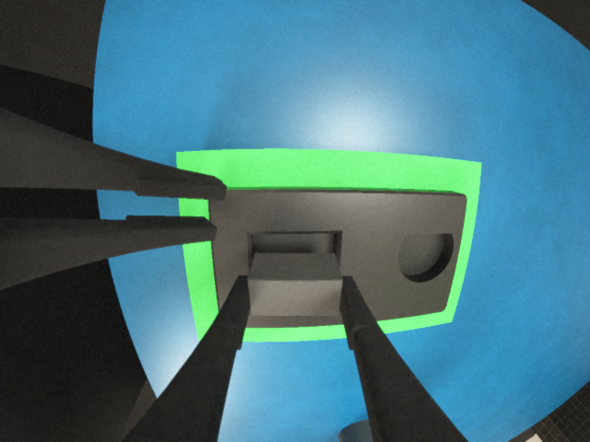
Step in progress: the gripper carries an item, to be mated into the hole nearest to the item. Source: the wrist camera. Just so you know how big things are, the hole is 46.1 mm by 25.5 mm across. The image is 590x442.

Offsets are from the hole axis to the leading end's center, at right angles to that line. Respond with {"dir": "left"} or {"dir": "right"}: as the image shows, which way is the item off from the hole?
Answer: {"dir": "left"}
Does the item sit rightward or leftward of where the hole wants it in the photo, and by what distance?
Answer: Leftward, 1 mm
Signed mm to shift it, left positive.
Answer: -1 mm
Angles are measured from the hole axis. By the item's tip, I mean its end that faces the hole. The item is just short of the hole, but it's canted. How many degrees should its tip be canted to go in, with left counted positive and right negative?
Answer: +5°
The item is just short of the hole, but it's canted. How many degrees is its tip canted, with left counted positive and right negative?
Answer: -5°
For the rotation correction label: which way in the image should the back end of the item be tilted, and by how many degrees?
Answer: Right, 5°
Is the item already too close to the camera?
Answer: No
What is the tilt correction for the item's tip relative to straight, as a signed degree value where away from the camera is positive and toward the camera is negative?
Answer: +4°
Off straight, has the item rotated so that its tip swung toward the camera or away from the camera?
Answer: Toward the camera
